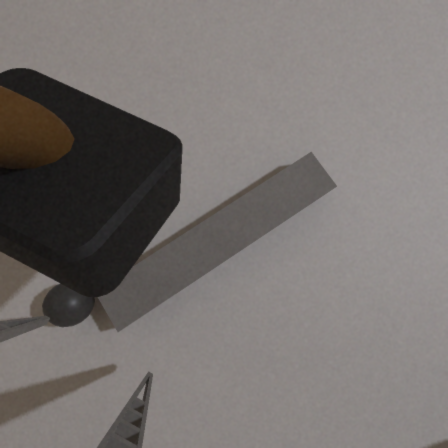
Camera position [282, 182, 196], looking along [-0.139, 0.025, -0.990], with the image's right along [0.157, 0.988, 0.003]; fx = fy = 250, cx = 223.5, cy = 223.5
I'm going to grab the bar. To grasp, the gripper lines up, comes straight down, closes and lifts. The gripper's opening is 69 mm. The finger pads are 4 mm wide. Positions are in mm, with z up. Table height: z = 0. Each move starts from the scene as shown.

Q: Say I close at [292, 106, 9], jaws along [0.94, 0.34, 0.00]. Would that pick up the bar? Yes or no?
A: Yes

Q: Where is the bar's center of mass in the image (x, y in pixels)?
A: [219, 238]

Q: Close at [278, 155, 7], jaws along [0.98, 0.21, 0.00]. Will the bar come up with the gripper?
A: Yes.

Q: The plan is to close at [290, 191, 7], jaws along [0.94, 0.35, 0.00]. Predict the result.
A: A finger hits the bar on the way in.

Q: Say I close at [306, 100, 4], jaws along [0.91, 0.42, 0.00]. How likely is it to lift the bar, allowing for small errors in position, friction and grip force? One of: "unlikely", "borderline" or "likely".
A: borderline

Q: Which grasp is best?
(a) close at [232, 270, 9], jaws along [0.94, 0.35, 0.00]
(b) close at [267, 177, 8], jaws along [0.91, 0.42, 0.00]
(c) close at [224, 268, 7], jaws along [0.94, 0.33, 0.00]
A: (b)

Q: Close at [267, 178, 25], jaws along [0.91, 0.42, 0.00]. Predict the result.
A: The fingers miss it, and close on air.

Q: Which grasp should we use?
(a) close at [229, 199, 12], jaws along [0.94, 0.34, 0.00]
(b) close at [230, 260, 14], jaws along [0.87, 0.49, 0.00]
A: (b)

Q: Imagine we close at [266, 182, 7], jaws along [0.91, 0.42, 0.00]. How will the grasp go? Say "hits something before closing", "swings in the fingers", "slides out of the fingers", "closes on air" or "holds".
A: holds

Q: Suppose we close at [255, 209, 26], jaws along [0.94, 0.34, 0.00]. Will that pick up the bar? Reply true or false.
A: false

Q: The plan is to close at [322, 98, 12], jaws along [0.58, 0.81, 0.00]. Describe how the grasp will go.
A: A finger hits the ball on the way in.
